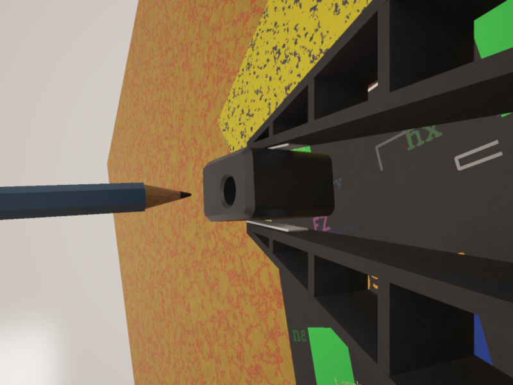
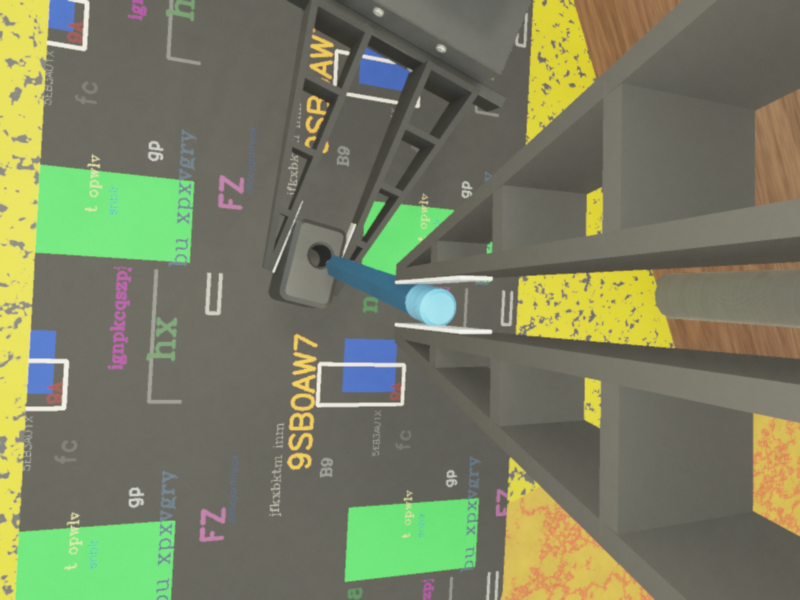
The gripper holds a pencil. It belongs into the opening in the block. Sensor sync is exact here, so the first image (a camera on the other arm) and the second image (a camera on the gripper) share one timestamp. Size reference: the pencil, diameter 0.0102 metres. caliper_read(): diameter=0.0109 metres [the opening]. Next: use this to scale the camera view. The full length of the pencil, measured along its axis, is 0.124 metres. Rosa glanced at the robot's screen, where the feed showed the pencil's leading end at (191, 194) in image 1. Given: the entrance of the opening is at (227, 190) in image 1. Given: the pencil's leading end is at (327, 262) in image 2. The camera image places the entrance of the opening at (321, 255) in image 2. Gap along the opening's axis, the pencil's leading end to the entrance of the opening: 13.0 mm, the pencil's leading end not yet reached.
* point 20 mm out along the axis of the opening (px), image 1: (176, 190)
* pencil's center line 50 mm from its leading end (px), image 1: (34, 201)
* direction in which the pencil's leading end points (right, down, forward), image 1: [0.92, -0.04, 0.39]
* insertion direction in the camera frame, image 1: [0.85, 0.02, 0.52]
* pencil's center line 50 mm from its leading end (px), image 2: (358, 275)
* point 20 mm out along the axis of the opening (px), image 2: (331, 252)
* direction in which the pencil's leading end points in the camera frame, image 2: [-0.34, -0.14, 0.93]
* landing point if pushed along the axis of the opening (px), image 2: (321, 264)
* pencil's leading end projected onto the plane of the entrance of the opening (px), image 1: (222, 194)
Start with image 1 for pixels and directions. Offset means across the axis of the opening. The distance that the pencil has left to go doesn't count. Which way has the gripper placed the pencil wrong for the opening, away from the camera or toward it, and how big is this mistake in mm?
Away from the camera, 4 mm.
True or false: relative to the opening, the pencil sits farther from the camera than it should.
True
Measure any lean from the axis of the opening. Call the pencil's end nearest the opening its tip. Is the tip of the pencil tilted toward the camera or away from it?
toward
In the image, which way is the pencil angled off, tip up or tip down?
Tip up
